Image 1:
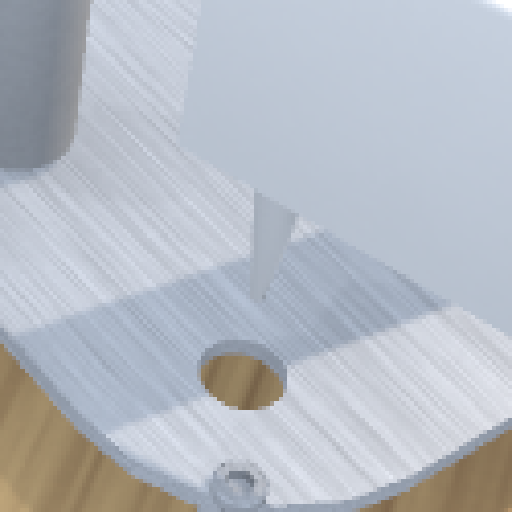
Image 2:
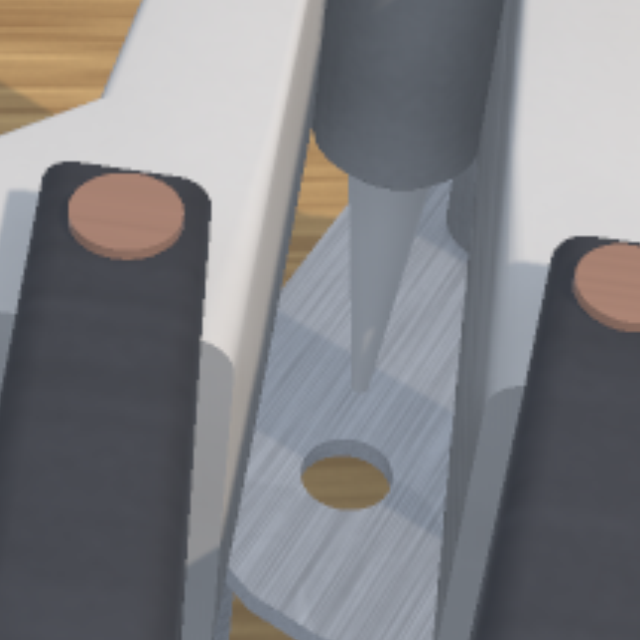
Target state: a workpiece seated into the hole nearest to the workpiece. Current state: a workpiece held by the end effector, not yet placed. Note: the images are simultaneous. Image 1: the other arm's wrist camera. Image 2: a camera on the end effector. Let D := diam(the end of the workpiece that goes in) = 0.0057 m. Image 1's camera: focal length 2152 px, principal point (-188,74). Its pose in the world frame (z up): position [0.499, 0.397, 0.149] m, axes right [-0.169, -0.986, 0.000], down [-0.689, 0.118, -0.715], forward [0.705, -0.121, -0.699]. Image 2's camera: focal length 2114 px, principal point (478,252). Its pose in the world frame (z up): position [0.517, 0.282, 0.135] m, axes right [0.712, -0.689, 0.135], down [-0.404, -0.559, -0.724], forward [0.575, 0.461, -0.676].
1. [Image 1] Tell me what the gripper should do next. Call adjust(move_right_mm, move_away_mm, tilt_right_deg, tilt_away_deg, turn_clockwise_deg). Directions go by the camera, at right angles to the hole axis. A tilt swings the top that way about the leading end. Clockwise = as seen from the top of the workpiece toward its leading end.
adjust(0.2, -0.2, 0, 0, 0)
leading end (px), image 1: (257,295)
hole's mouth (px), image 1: (242,374)
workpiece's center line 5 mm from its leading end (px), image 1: (267,249)
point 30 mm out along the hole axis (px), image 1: (307,86)
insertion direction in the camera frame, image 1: [0.00, 0.72, 0.70]
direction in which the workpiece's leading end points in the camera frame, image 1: [0.00, 0.72, 0.70]
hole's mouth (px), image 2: (346,474)
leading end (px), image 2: (360,386)
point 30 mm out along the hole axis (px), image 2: (392,152)
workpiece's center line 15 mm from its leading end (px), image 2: (383,224)
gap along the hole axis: 8.8 mm
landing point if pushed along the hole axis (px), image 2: (348,471)
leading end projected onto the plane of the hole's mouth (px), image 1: (240,371)
